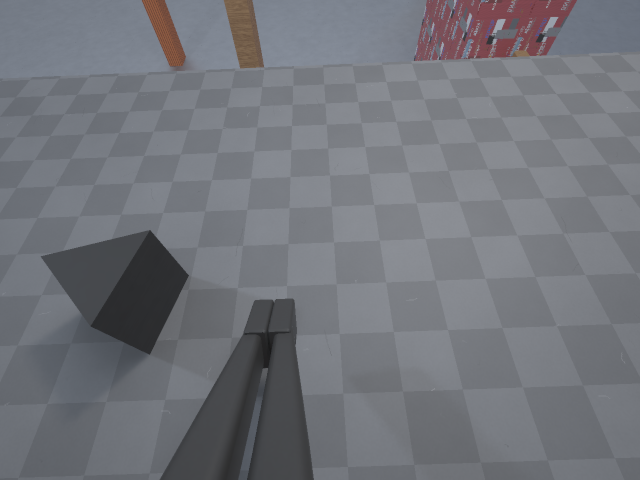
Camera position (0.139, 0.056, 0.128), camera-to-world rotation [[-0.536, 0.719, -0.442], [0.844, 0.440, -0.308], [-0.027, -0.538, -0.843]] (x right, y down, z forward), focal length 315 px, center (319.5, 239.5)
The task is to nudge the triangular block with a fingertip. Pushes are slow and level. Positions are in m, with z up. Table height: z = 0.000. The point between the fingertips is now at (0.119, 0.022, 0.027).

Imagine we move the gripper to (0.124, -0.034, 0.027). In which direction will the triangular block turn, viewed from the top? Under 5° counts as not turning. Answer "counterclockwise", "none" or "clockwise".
counterclockwise
